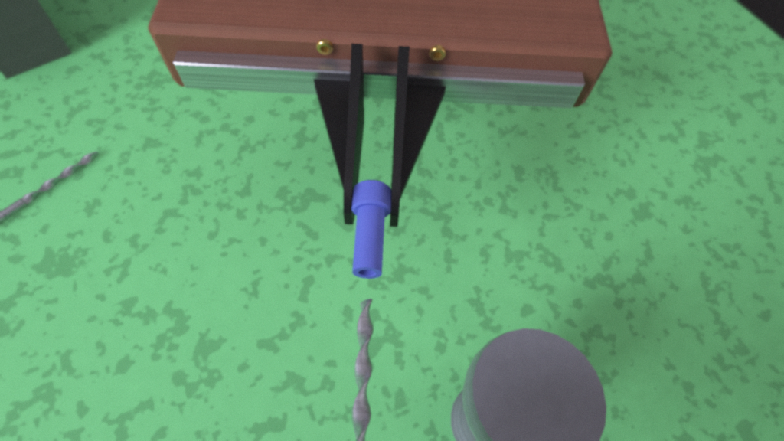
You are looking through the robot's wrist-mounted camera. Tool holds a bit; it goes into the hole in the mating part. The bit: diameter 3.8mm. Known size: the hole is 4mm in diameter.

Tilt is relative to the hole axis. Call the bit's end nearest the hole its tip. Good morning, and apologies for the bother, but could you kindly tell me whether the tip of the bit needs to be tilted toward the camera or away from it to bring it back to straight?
Toward
